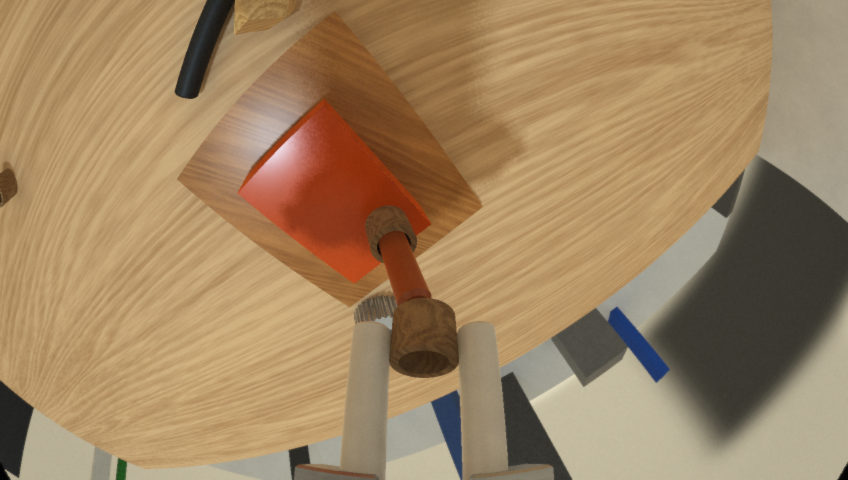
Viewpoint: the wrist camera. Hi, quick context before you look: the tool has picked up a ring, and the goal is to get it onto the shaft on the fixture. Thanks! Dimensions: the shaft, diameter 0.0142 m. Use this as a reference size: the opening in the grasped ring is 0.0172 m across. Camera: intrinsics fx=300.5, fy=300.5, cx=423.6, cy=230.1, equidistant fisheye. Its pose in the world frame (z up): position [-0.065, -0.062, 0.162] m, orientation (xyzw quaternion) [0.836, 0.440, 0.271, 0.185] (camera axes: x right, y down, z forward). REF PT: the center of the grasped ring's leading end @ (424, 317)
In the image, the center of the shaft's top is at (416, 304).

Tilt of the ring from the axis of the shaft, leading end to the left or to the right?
right
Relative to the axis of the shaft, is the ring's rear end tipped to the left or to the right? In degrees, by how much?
left, 17 degrees
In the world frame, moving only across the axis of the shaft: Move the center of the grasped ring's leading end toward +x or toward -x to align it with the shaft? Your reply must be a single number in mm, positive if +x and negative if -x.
-1
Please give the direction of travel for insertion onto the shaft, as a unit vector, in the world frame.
[0.00, 0.00, -1.00]
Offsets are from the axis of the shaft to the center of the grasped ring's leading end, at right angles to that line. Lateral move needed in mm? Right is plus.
-1 mm
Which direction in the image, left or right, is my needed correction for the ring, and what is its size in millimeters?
Left, 1 mm
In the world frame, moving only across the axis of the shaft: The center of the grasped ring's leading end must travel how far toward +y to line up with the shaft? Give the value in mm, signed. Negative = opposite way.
-1
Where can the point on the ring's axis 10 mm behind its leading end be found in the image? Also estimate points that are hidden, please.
(424, 339)
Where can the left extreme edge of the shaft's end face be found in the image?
(403, 309)
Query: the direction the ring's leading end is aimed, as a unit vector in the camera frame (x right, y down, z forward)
[0.00, -0.59, 0.81]
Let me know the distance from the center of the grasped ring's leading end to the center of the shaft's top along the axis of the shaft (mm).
7 mm
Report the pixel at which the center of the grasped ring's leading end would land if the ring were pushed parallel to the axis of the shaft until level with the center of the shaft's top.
(418, 304)
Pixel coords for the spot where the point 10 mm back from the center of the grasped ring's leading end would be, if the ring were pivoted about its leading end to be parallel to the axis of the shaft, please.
(432, 338)
